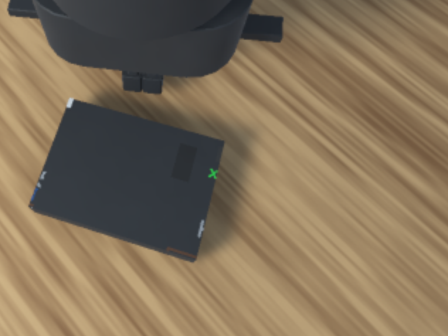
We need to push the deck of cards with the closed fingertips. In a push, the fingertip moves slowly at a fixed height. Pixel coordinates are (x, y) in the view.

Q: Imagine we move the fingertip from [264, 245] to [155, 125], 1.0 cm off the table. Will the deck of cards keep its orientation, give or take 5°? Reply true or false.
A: false
